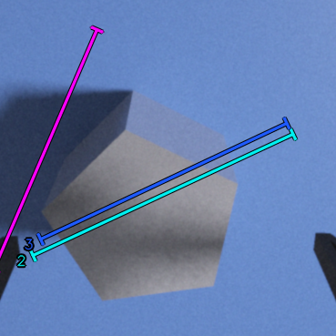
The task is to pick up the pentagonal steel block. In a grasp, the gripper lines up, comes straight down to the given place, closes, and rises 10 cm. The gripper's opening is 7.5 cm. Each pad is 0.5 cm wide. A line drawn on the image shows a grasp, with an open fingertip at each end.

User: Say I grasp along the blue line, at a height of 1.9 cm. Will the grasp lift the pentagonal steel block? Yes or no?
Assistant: Yes
